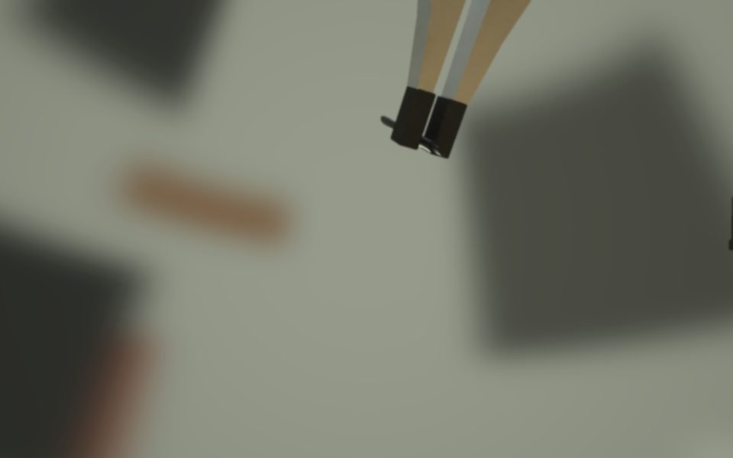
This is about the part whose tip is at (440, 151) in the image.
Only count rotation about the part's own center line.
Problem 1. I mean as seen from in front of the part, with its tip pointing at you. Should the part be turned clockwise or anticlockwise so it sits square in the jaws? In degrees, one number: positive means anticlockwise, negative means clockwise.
30

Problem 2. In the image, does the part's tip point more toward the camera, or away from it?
toward
